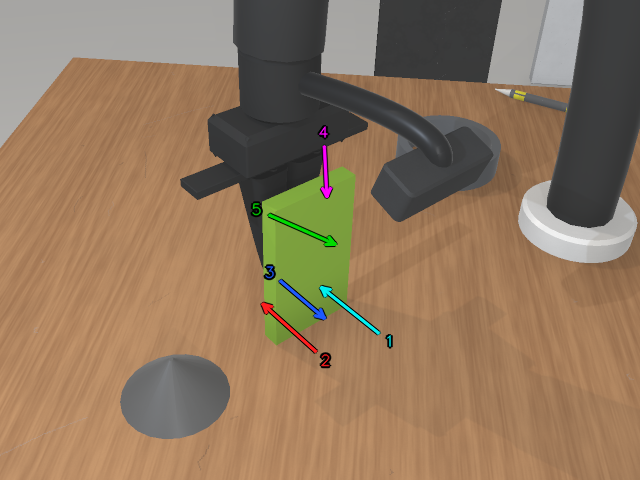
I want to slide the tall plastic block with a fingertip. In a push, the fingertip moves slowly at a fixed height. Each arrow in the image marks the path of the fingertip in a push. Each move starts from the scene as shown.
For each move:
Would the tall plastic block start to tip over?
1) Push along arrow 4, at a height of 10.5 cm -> Yes.
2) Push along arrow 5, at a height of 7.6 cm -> Yes.
